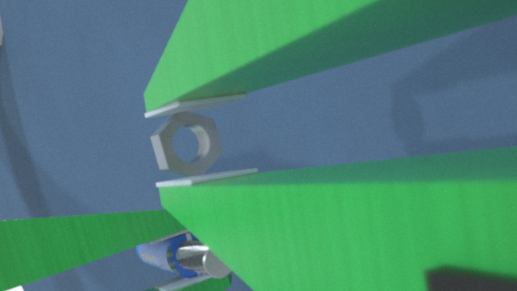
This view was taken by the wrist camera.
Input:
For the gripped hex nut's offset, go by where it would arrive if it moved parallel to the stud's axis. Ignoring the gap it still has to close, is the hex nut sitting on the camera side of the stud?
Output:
Yes
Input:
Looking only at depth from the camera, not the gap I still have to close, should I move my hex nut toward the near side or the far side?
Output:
Toward the far side.
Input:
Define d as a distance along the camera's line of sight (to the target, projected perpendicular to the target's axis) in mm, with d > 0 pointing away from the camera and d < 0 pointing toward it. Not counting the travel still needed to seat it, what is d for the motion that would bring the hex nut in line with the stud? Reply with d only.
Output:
9
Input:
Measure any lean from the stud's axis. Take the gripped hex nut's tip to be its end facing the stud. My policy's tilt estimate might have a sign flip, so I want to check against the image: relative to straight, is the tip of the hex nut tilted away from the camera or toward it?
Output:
The tip is tilted toward the camera.
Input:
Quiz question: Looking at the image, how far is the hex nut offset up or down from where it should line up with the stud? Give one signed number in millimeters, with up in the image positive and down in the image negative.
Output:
+27 mm
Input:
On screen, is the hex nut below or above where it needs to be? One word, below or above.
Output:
above
